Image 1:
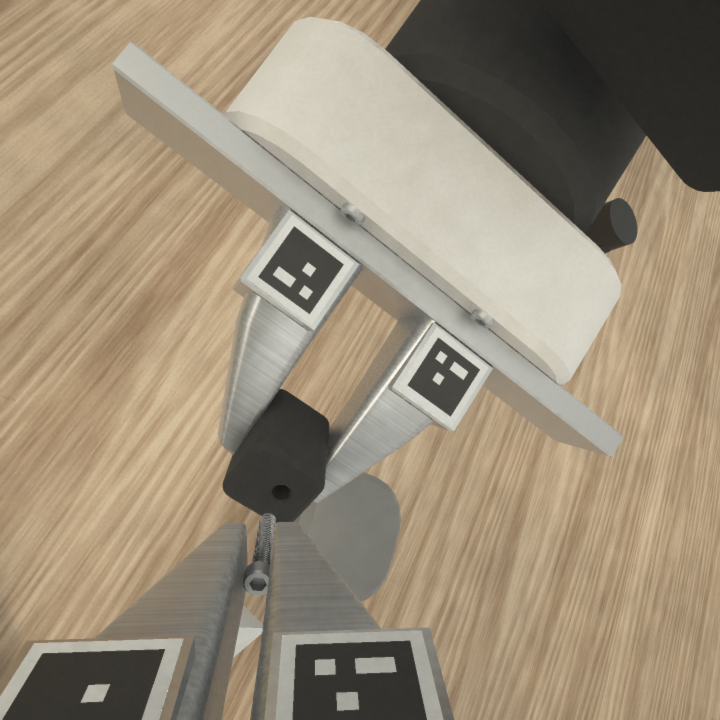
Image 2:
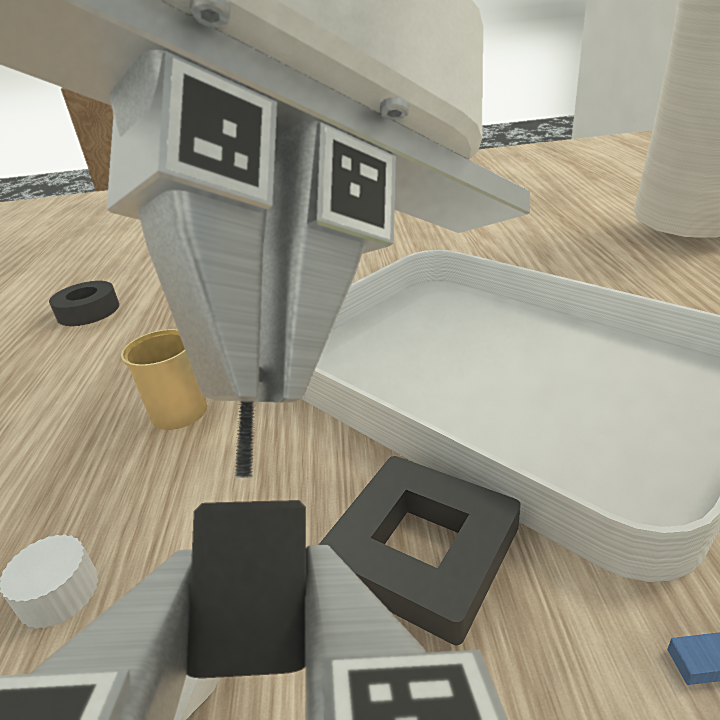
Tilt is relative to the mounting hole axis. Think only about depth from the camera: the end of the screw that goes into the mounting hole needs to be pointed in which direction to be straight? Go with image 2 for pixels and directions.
Toward the camera
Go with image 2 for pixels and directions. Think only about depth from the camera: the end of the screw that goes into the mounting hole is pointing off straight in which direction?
Away from the camera
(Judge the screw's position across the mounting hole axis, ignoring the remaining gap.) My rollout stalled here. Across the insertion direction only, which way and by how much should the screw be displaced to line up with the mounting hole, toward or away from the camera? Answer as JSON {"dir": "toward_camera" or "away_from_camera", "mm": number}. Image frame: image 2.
{"dir": "toward_camera", "mm": 3.5}
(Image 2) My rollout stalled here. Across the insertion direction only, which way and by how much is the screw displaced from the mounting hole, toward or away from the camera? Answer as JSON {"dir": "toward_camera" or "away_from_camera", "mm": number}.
{"dir": "away_from_camera", "mm": 3.5}
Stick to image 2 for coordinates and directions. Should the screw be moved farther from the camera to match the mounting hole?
No
